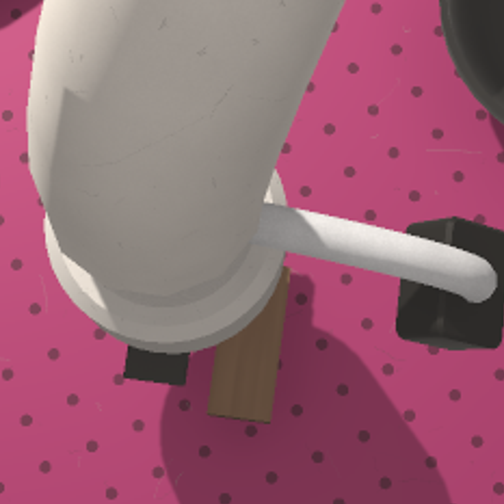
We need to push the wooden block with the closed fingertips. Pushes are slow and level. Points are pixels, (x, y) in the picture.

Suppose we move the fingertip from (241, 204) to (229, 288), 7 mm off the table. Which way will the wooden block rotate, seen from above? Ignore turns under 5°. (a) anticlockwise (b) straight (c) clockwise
a
